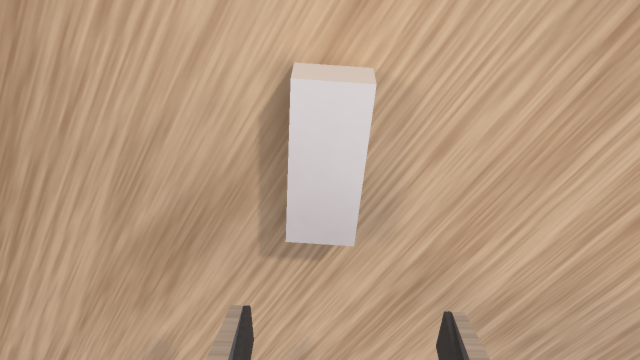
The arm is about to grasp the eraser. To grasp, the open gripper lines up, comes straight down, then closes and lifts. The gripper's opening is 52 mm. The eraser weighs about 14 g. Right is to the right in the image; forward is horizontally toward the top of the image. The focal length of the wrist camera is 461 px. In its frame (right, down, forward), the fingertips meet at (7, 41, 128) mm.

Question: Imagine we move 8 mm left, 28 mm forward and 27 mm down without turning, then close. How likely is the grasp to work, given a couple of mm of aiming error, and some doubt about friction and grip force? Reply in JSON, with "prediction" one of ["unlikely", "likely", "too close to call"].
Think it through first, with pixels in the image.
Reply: Open fingertips: (231, 185) and (407, 190)
Their height above the table: 20 mm
Way in: clear.
Between the pads: nothing. They close 7 mm short of it.
Answer: {"prediction": "unlikely"}

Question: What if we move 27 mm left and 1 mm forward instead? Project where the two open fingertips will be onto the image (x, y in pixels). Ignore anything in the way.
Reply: (156, 317) and (343, 323)

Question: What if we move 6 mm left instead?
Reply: (230, 322) and (417, 327)

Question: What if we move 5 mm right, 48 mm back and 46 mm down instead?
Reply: (290, 310) and (414, 314)

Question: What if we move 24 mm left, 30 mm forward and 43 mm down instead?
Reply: (191, 151) and (352, 155)
